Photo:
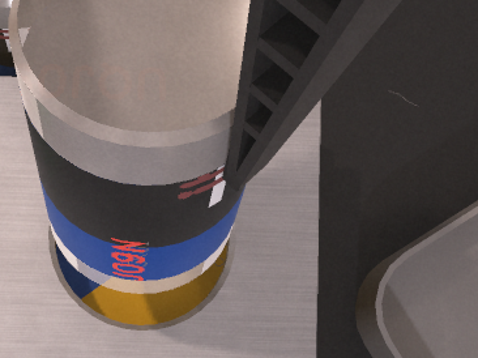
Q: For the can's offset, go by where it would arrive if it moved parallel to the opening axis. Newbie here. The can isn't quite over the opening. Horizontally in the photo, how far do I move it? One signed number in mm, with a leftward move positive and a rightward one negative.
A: -2.2 mm
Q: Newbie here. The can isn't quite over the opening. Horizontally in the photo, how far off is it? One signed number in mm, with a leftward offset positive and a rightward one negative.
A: +2.2 mm
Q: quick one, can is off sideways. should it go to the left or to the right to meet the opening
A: to the right
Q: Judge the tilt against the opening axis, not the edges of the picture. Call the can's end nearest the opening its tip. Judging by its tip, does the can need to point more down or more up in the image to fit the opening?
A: up
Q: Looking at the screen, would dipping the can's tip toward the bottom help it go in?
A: No
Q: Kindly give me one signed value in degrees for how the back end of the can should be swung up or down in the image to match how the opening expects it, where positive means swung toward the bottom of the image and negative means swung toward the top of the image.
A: +15°
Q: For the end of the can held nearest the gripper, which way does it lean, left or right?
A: left
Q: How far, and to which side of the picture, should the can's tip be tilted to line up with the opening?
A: 2° to the left
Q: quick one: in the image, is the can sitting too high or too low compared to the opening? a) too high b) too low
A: a
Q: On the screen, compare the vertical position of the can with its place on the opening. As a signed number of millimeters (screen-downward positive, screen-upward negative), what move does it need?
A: +2.6 mm
